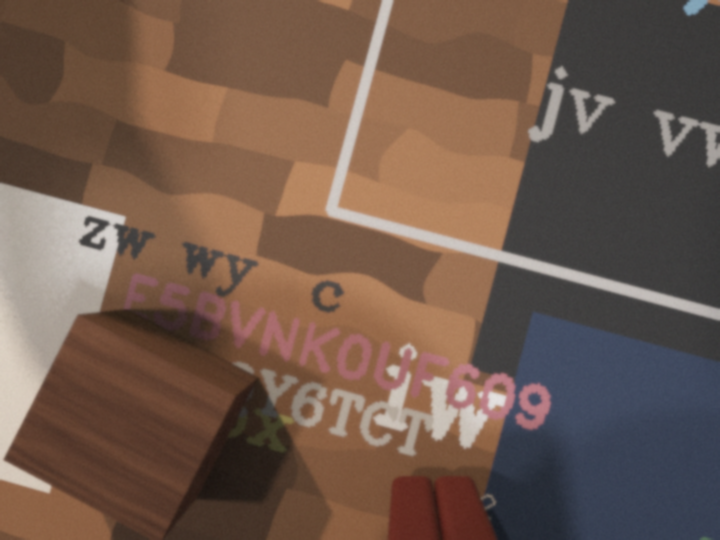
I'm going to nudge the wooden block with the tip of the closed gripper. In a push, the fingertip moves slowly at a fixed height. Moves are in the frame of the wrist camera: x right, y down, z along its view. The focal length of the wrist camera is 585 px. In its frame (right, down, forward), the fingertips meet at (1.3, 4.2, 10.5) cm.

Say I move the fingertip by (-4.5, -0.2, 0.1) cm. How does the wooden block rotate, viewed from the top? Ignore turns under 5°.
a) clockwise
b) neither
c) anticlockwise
a

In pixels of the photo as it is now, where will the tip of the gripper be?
(181, 489)

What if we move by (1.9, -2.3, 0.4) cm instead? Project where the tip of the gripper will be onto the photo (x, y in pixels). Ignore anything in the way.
(531, 370)
